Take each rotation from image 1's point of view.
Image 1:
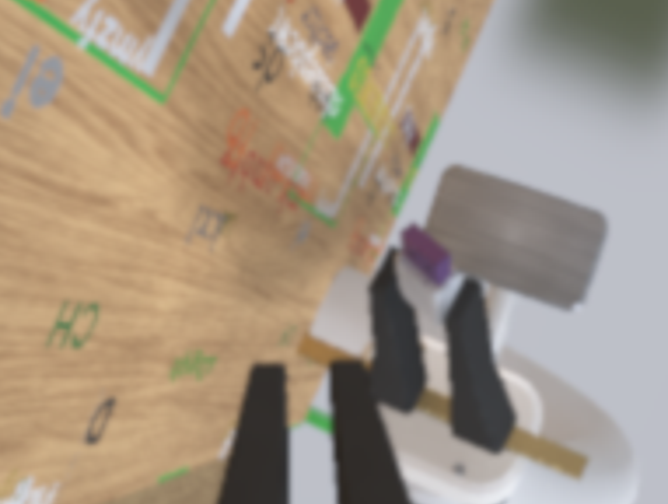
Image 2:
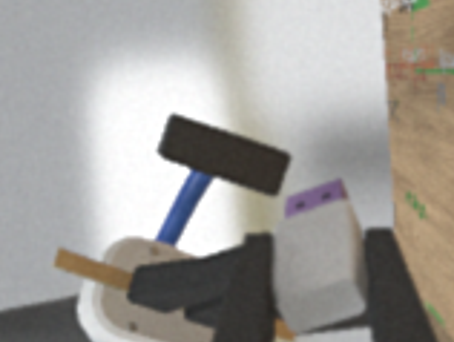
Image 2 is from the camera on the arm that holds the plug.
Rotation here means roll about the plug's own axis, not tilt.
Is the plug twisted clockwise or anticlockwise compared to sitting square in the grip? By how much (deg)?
clockwise, 20°
